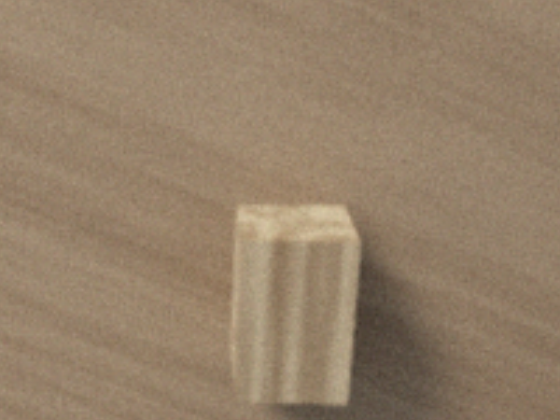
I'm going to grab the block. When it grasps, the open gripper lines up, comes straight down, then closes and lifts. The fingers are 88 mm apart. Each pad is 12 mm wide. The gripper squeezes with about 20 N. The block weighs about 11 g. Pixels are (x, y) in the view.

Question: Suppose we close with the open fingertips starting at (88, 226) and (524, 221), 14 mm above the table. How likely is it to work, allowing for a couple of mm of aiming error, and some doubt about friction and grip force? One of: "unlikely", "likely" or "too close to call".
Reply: likely
